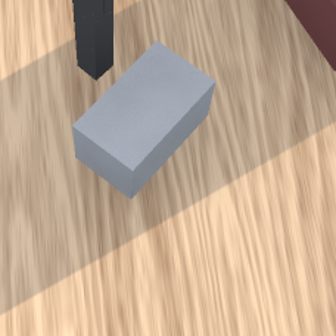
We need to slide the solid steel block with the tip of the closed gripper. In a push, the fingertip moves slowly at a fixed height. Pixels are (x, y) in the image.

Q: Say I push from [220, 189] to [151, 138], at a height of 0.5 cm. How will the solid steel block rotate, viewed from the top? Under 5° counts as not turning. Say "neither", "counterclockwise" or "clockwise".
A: neither
